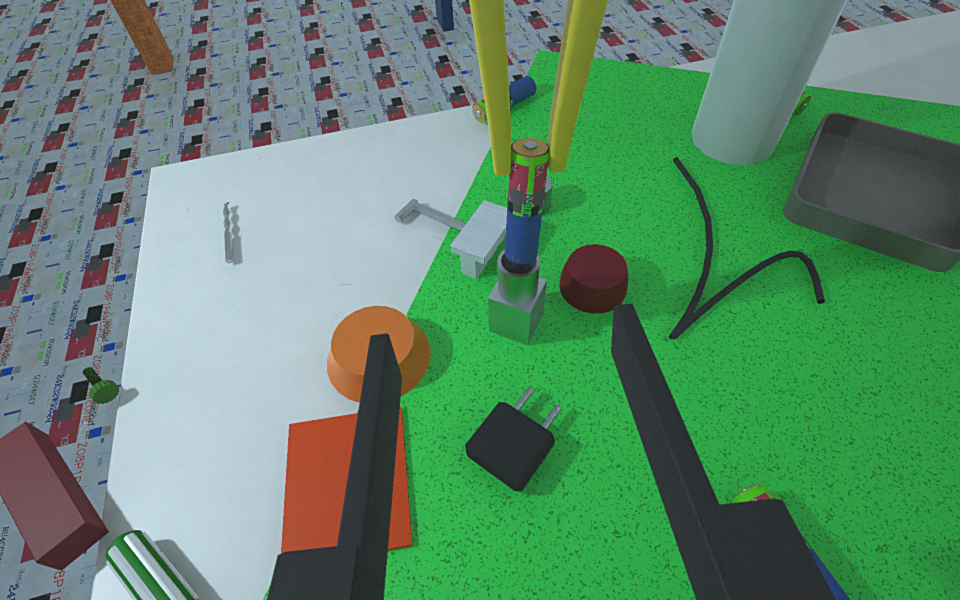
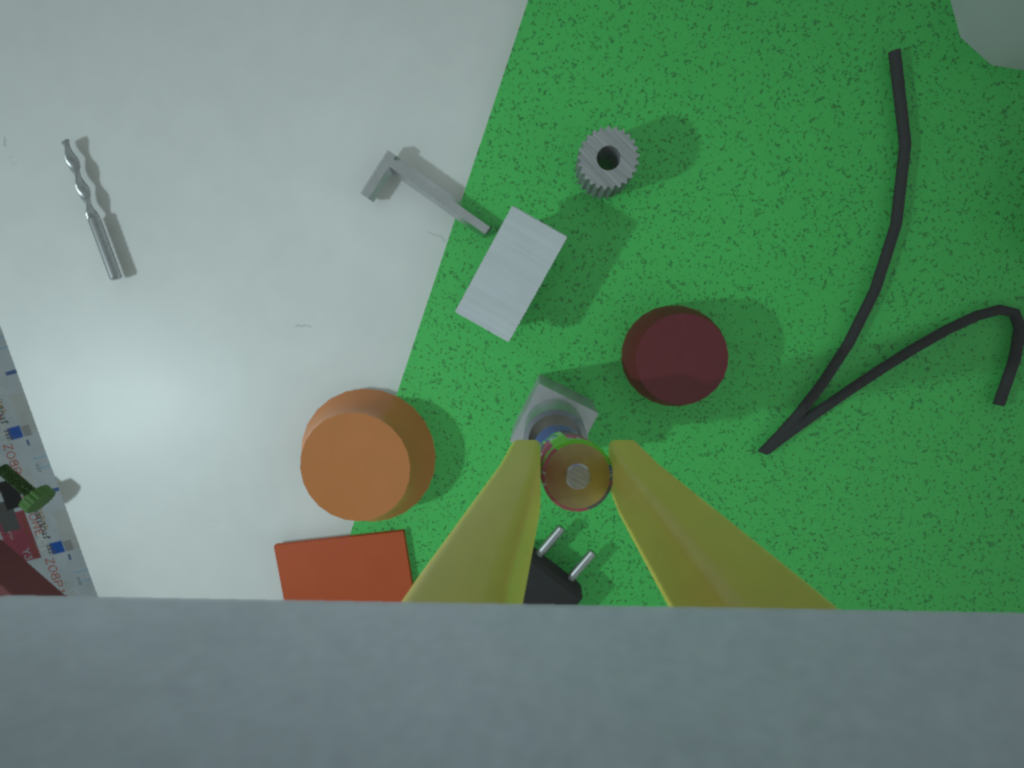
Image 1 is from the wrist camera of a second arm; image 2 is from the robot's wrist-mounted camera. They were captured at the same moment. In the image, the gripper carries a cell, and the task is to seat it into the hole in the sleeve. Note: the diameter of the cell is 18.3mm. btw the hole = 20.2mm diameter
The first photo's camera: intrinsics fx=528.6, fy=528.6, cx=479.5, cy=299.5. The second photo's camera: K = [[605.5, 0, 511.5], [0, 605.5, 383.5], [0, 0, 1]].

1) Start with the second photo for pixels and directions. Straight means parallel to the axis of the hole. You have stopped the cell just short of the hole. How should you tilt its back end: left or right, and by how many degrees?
Left, 3°
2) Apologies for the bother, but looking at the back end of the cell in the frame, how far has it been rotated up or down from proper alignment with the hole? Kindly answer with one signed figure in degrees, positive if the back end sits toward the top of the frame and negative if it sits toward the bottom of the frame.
+8°
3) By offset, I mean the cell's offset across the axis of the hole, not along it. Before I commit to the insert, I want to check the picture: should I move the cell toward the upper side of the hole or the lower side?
Move it toward the upper side in the picture.
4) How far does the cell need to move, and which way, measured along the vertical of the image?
2 mm toward the top
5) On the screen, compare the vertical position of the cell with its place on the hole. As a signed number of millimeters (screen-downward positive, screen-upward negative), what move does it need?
-2 mm
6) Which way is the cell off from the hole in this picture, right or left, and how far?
Right, 1 mm
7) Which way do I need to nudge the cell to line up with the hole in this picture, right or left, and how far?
Left, 1 mm
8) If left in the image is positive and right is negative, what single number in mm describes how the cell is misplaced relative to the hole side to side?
-1 mm
